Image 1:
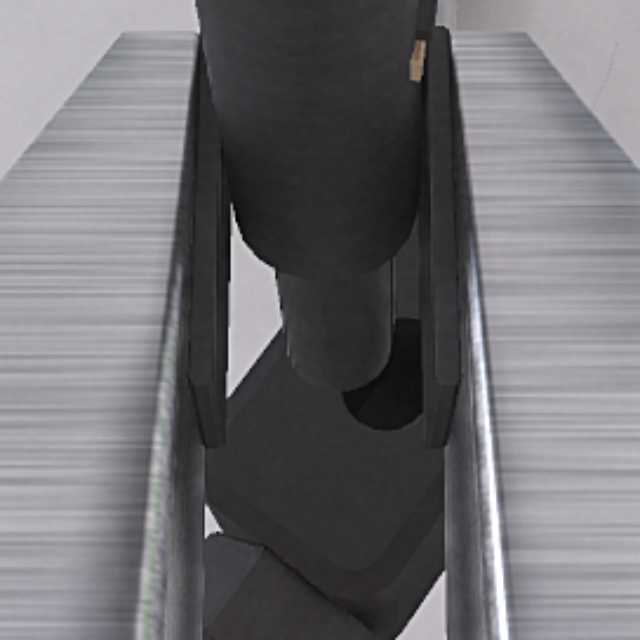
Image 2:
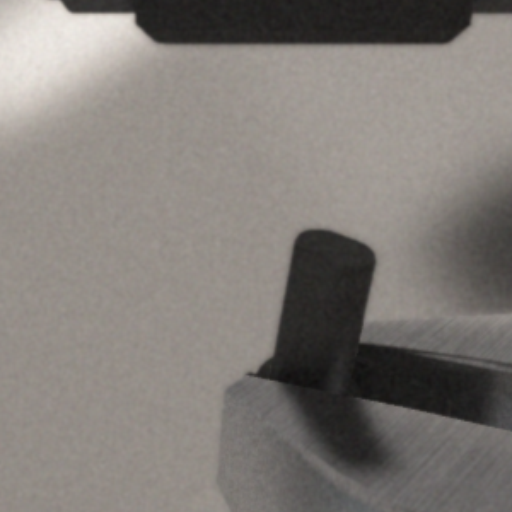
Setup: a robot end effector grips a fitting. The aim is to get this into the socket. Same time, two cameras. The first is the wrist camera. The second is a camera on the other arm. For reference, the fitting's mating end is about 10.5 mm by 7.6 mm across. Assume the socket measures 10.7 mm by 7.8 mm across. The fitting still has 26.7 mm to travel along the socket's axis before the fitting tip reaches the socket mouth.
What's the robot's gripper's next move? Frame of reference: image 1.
Swing the fitting's back end 10° down in the image, pivoting on its tip. Turn it 29° clockwise, as seen from its back end. Shift the fitting 3.6 mm right and 3.7 mm up in the image. Then slide it straight in.
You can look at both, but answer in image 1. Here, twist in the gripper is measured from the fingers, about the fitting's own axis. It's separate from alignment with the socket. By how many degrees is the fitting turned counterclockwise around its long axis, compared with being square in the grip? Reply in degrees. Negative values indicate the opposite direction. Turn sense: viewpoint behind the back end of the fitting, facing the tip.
-8
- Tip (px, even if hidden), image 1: [342, 328]
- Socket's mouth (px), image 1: [394, 372]
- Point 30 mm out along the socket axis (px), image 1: [390, 264]
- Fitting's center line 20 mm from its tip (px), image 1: [329, 187]
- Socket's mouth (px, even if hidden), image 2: [297, 31]
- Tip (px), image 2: [335, 246]
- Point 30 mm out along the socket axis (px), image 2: [293, 274]
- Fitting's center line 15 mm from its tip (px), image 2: [315, 349]
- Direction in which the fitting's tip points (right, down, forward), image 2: [0.14, -0.93, -0.35]
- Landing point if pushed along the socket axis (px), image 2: [341, 30]
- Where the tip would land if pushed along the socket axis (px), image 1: [354, 414]
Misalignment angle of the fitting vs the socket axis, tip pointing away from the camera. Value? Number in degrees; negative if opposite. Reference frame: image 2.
-5
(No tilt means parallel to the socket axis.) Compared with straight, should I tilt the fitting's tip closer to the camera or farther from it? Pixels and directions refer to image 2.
Farther from the camera.
